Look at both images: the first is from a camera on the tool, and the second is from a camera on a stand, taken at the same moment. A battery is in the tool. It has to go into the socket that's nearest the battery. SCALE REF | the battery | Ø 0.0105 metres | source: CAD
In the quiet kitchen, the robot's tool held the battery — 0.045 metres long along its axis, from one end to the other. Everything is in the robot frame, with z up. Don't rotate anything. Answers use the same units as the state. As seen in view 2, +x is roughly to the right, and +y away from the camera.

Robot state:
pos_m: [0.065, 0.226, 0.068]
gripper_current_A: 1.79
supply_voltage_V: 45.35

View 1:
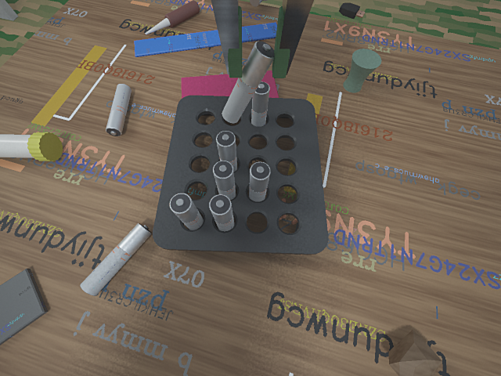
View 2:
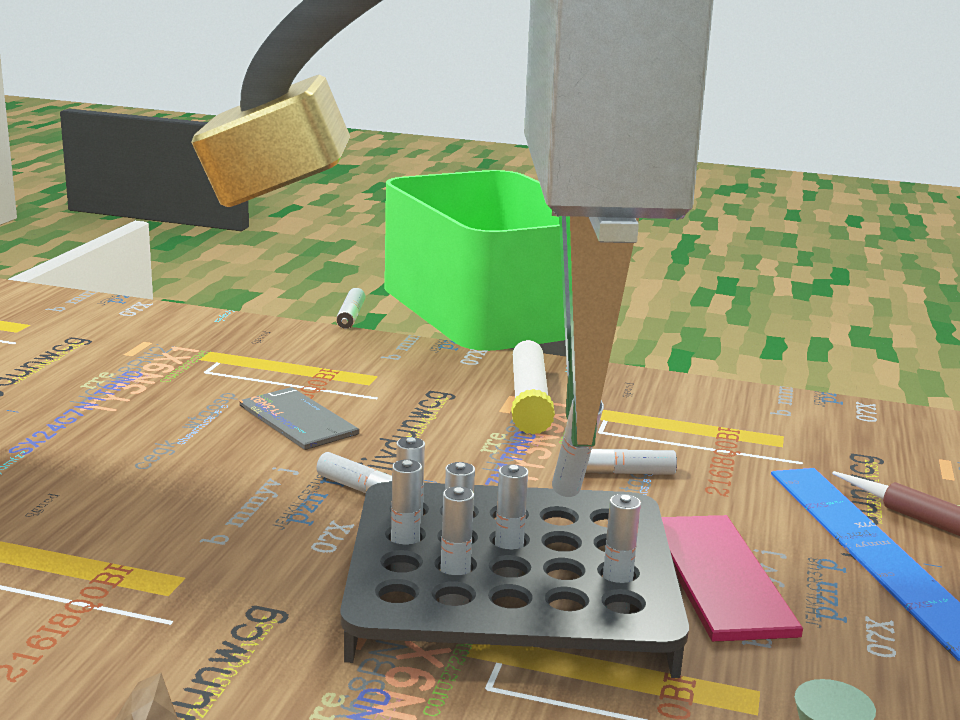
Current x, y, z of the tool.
[0.065, 0.226, 0.068]
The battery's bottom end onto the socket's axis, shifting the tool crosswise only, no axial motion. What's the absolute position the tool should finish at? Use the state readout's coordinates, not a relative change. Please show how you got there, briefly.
Now at [0.065, 0.226, 0.068]
Move by [0.000, 0.001, 0.000]
x: 0.065 + 0.000 = 0.065
y: 0.226 + 0.001 = 0.227
z: 0.068 + 0.000 = 0.068
=> [0.065, 0.227, 0.068]
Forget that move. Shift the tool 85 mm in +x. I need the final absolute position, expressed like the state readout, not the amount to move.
[0.150, 0.226, 0.068]
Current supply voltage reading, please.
45.35 V
